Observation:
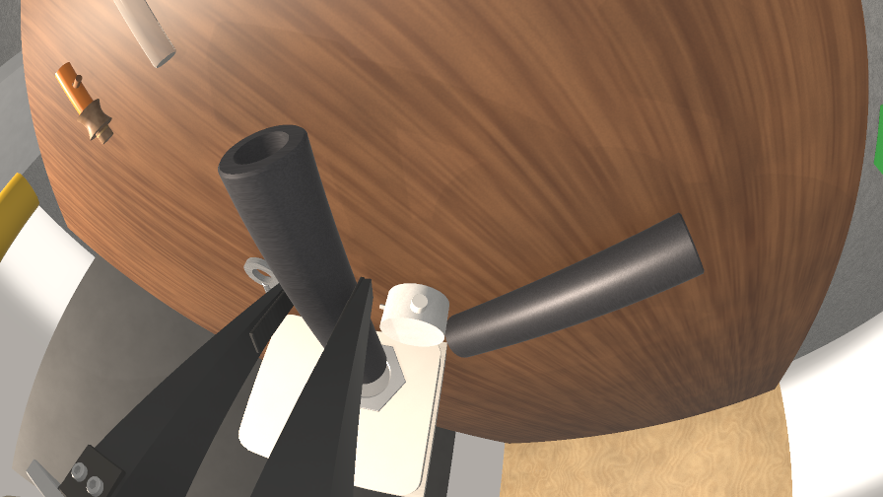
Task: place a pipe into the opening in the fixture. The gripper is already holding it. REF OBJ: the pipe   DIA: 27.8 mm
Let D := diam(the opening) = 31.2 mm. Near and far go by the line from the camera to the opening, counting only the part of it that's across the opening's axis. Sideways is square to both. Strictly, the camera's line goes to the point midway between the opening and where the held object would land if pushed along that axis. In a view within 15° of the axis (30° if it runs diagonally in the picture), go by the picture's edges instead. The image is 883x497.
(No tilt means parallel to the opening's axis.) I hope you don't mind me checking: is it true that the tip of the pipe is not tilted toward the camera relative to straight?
No
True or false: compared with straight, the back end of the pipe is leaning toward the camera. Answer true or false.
false
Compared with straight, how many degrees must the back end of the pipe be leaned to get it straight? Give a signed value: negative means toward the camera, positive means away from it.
-4°
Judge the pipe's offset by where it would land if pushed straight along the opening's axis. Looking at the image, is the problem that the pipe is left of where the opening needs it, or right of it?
It's right of it.
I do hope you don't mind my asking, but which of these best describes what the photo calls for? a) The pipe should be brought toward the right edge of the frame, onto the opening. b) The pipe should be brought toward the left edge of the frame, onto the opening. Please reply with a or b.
b
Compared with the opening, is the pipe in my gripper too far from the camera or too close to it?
It's too close to the camera.
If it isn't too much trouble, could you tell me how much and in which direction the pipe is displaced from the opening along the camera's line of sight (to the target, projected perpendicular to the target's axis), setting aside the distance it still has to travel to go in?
3 mm toward the camera
